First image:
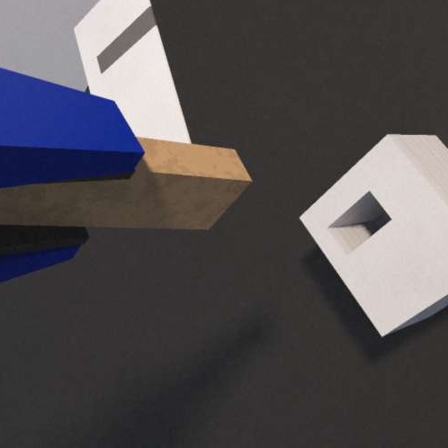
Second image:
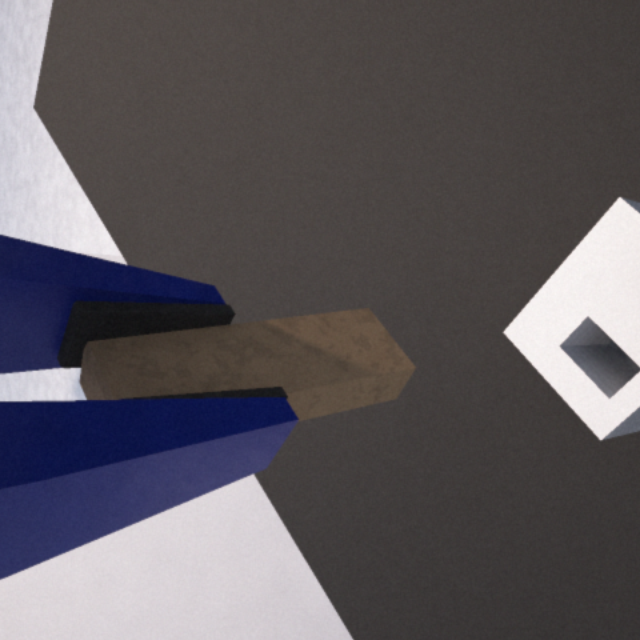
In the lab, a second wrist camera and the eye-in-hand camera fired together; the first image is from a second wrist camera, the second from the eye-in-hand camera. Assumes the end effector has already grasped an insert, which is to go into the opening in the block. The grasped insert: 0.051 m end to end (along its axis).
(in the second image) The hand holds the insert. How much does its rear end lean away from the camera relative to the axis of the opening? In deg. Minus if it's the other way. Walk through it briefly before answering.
If it were straight, the insert would be seen about 42° from end-on
It's seen about 48° from end-on
Its rear end leans 48 - 42 = 6° farther from the camera, so its tip points closer to the camera
=> 6
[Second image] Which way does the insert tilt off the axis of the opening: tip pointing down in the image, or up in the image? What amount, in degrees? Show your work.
Tip at (385, 352)
30 mm back along its center line: (237, 378)
If it were straight, that would be at (246, 357)
The difference has a component of 20.0 px down in the image
At about 6.75 px/mm, that's 20.0 / 6.75 = 3.0 mm
Its rear end leans asin(3.0 / 30) = 6° that way, so its tip points up in the image
=> Up, 6°
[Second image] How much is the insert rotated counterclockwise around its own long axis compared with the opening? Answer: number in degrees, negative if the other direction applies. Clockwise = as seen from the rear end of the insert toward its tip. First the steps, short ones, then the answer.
Across its tip, its midline runs from (365, 326) to (406, 379)
Matched to the opening, that would run from (365, 326) to (406, 380)
So it's rolled about 0°
=> 0
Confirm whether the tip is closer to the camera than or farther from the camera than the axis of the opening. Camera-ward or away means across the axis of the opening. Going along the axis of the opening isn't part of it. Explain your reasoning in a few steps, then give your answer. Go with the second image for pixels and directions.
The second image: tip at (385, 352), opening at (598, 357)
The first image: tip at (224, 190), opening at (357, 224)
Let g be the gap along the axis, d the offset away from the second image's camera, and s the offset downward in the second image
s ≈ -3.0 mm
In the second image it looks 33.9 mm out along the axis: 0.42 g + 0.91 d + 0.02 s = 33.9
In the first image it looks 22.9 mm out along the axis: 0.51 g - 0.22 d + 0.83 s = 22.9
Solving: g = 54.9 mm, d = 12.0 mm
=> Farther
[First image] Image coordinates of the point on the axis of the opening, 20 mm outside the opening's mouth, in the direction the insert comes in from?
(313, 231)
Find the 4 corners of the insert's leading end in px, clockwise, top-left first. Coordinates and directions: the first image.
(237, 155), (251, 180), (212, 224), (200, 199)
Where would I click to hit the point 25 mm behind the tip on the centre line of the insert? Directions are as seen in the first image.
(115, 182)
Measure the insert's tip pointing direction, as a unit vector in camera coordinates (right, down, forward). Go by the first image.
[0.82, 0.04, 0.57]
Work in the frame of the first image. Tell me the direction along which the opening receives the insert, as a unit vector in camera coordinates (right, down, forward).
[0.77, -0.07, 0.64]
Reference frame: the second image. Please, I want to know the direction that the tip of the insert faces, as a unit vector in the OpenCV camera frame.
[0.82, -0.17, 0.55]
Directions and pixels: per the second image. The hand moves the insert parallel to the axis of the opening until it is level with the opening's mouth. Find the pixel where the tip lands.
(547, 346)
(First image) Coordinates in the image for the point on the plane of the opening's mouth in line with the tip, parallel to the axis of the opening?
(370, 179)
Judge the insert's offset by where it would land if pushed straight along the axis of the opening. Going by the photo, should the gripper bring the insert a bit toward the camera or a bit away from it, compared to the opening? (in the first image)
A bit away from the camera, 5.1 mm.
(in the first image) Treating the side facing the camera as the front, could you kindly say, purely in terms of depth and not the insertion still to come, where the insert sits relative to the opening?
In front of it
